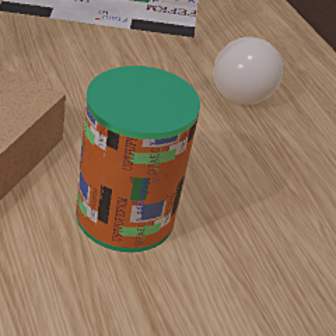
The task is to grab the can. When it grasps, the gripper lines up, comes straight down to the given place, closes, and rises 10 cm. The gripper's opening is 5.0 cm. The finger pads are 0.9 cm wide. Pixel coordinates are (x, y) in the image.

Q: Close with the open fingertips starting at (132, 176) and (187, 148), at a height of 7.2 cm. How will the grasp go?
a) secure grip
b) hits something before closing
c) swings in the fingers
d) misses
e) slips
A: b
